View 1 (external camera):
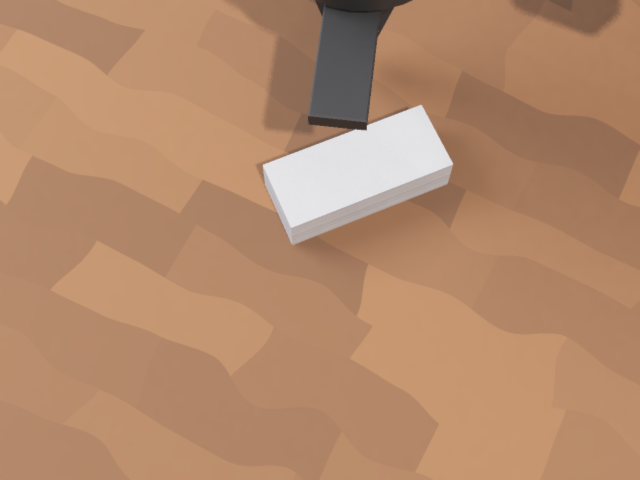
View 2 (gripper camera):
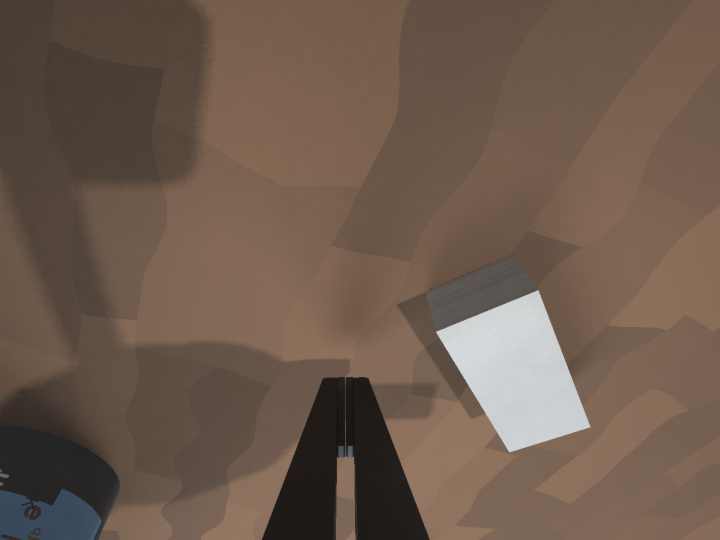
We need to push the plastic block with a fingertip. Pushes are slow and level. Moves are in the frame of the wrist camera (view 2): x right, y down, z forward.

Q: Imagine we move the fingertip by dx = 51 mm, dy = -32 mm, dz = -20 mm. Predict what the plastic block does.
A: It slides, and turns clockwise by about 50° (seen from above).
